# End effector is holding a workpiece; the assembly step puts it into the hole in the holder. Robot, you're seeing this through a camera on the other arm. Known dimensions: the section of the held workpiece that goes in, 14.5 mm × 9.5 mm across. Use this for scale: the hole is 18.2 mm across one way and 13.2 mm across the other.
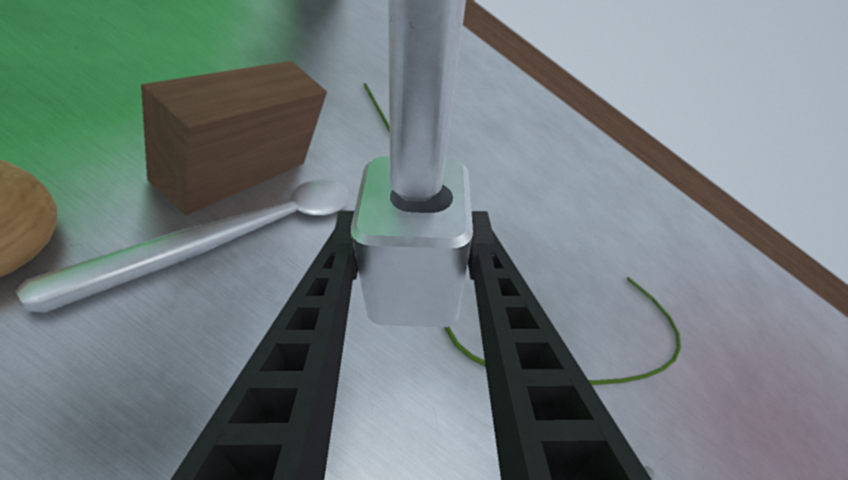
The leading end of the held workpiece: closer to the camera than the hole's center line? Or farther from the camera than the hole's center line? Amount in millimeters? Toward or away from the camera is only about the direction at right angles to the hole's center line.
0 mm
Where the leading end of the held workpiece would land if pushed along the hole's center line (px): (415, 195)
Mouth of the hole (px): (421, 196)
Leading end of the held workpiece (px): (415, 194)
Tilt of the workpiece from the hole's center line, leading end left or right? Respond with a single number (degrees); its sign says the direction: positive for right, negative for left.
-2.6
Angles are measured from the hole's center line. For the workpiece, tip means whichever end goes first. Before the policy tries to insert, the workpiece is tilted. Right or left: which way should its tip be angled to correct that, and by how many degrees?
Right, 2.6 degrees
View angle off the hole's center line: 47.8°
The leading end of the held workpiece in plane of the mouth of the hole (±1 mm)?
Yes
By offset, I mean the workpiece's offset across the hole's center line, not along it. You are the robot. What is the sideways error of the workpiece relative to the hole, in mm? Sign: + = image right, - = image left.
-2 mm
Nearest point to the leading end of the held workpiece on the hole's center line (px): (421, 195)
